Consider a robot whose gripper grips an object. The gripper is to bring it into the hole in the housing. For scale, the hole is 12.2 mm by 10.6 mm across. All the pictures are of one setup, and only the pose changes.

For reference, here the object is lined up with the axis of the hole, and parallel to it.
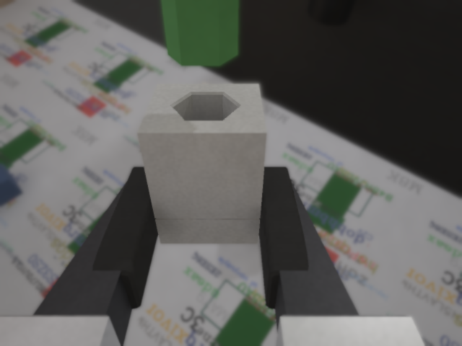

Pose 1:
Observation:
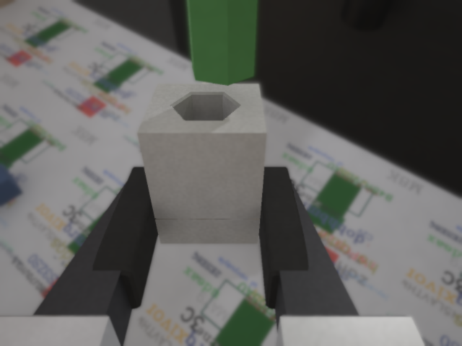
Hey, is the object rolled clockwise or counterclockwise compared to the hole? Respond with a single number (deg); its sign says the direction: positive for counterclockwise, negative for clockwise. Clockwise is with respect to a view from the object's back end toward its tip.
-19.5
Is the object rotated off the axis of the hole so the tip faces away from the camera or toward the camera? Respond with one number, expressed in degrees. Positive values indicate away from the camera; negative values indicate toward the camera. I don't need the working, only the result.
0.0
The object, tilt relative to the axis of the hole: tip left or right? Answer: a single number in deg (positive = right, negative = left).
0.0
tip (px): x=222, y=71
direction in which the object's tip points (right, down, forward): [0.00, 0.78, 0.63]
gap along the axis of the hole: 5.8 mm

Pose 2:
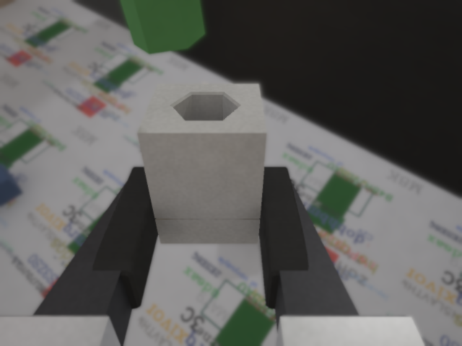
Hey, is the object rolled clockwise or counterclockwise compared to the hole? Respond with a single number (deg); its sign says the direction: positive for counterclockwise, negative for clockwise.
+5.9
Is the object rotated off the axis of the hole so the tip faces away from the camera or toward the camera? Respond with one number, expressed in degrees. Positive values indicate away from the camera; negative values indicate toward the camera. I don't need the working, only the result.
+3.2
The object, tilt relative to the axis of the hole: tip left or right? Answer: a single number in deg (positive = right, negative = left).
+6.7
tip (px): x=169, y=39
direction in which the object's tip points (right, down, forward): [0.11, 0.73, 0.68]
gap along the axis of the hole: 11.7 mm

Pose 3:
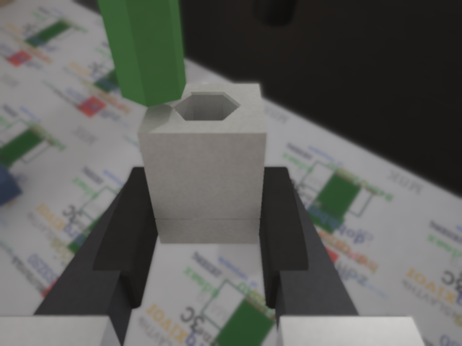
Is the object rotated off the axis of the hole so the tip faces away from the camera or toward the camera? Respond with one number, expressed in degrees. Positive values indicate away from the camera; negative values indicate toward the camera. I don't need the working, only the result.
+3.8
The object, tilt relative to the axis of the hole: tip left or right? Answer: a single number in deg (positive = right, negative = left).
+0.6
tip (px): x=155, y=89
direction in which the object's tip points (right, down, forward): [0.00, 0.73, 0.68]
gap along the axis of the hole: 3.2 mm

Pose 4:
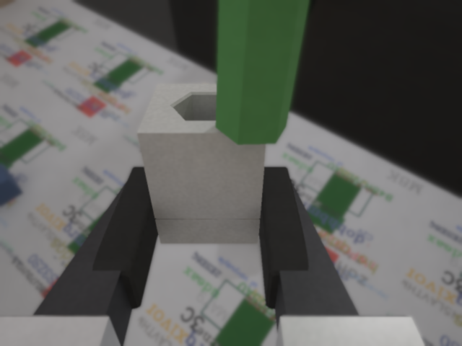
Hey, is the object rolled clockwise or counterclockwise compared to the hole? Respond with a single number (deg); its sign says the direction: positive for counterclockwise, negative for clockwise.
+6.6
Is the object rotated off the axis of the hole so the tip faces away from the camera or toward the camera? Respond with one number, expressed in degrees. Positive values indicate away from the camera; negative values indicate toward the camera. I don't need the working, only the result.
-0.2
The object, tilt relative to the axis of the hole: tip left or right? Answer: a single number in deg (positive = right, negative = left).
-3.0
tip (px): x=251, y=127
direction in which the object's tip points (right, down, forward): [-0.05, 0.78, 0.62]
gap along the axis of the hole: 0.5 mm

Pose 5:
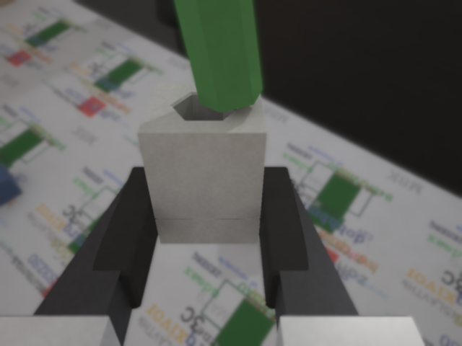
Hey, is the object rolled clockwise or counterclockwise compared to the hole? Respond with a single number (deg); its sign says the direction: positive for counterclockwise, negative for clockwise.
+10.5
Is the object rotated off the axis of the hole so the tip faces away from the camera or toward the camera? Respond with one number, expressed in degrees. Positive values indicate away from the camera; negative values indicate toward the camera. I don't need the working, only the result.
-1.4
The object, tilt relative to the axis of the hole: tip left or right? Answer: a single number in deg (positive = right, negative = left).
+9.7
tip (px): x=231, y=96
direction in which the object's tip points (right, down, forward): [0.17, 0.78, 0.61]
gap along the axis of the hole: 1.7 mm

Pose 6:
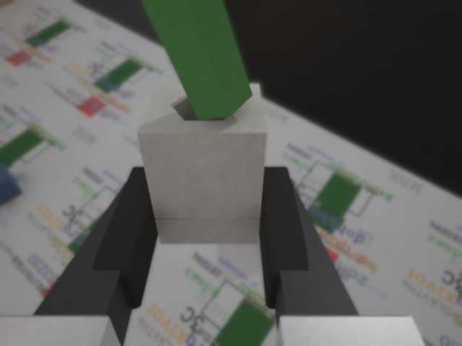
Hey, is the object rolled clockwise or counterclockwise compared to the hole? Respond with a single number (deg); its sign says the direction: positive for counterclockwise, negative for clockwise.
-13.0
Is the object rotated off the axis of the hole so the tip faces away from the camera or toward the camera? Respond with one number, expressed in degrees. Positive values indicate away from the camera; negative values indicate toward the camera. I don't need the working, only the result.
+4.7
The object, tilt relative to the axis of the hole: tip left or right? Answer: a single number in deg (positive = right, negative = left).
+18.4
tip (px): x=221, y=100
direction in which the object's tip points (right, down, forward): [0.31, 0.68, 0.67]
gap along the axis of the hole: 1.8 mm

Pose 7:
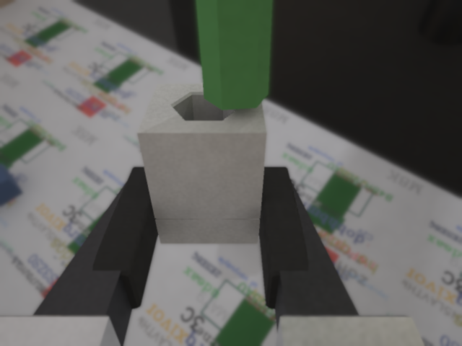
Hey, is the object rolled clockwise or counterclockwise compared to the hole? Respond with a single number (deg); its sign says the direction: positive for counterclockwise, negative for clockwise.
+5.1
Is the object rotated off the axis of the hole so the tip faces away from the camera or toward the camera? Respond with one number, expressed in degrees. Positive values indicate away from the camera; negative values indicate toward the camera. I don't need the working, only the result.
-1.6
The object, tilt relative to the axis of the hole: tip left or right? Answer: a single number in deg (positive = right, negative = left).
+1.5
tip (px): x=236, y=96
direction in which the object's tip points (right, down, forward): [0.03, 0.79, 0.61]
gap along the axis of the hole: 1.7 mm
